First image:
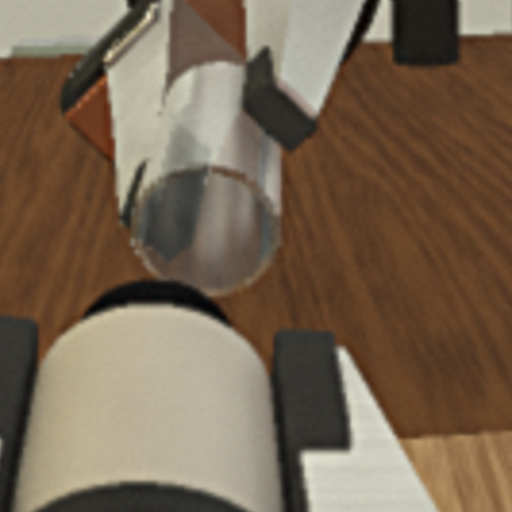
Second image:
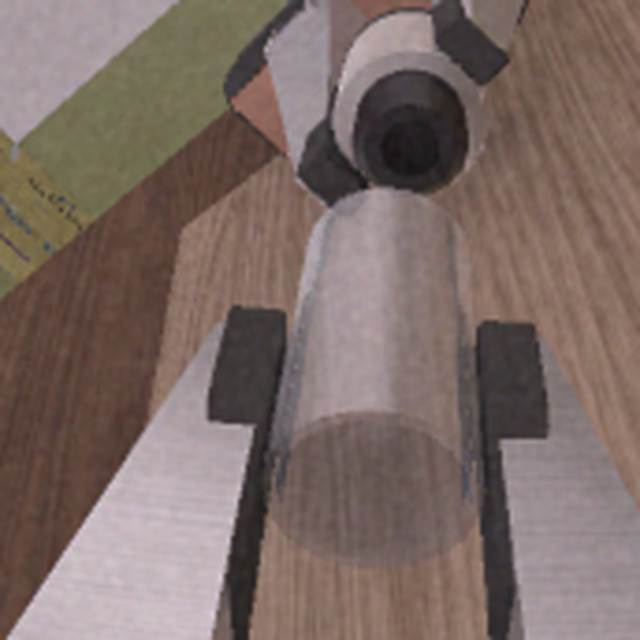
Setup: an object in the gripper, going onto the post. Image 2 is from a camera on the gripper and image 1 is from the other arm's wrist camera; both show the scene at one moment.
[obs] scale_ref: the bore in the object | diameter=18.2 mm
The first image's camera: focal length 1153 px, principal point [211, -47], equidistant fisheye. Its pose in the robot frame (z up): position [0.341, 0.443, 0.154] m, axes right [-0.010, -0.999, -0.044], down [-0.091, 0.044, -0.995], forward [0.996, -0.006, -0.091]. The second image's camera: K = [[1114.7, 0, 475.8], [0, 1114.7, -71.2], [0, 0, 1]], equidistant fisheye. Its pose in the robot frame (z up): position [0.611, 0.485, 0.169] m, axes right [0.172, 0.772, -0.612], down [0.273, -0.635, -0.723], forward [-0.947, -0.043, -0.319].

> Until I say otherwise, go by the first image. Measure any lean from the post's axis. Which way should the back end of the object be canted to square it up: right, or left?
It should be canted left.
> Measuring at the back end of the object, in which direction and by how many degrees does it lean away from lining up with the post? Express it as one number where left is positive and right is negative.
-4°
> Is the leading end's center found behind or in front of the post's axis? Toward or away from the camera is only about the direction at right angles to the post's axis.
behind
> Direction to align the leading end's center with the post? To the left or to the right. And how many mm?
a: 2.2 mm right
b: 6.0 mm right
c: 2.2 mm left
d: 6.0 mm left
d
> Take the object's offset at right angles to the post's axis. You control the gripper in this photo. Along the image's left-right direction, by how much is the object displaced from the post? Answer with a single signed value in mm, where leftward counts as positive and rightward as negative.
-6.0 mm
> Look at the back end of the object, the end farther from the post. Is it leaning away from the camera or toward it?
Away
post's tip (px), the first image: [156, 328]
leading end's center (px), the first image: [204, 232]
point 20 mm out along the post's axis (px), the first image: [159, 241]
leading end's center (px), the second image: [388, 258]
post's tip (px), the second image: [410, 149]
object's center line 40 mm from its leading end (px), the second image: [374, 463]
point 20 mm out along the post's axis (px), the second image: [409, 198]
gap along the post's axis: 26.5 mm
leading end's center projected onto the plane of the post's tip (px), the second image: [392, 186]
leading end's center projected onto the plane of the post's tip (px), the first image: [207, 345]
